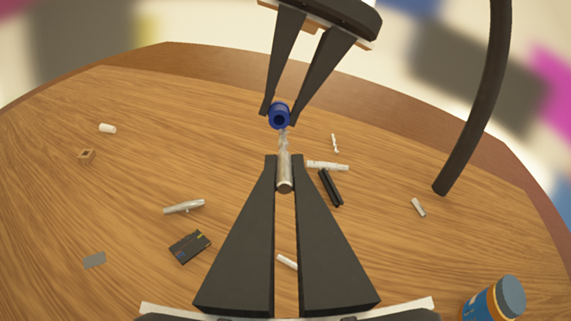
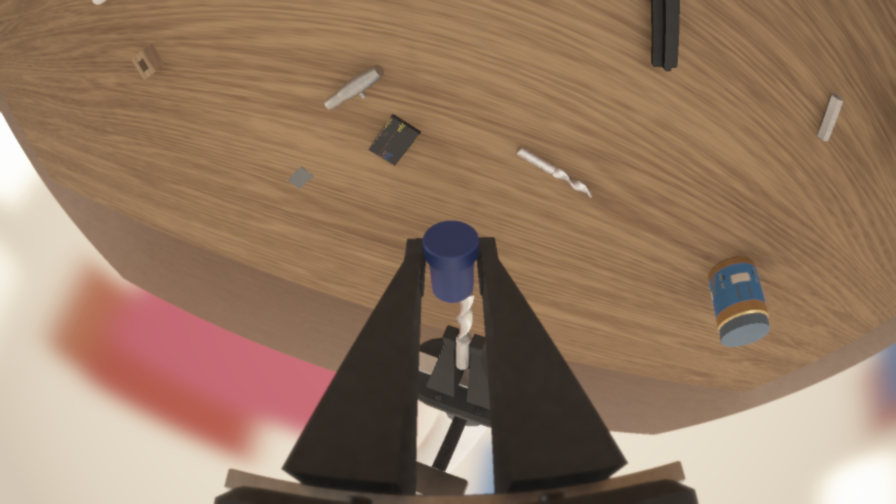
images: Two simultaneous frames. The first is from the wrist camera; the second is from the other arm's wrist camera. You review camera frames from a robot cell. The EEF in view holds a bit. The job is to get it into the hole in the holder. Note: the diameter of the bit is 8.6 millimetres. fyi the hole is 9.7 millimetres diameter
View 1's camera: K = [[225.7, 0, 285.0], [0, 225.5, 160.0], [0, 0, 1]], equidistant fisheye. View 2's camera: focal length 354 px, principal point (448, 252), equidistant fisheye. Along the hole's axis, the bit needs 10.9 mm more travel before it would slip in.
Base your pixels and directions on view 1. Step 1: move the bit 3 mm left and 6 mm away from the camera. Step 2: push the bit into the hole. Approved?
No. That move goes the wrong way. Shift the bit 3 mm left and 6 mm toward the camera. Then push it straight in.
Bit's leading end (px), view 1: (283, 131)
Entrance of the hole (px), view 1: (279, 120)
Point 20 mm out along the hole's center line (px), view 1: (279, 128)
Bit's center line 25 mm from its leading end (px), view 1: (283, 144)
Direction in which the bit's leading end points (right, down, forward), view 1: [-0.01, -0.49, 0.87]
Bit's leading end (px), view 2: (465, 293)
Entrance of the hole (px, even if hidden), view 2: (452, 286)
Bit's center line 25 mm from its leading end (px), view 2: (464, 322)
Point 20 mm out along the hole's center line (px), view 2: (453, 312)
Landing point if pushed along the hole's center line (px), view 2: (465, 278)
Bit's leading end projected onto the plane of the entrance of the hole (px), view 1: (283, 126)
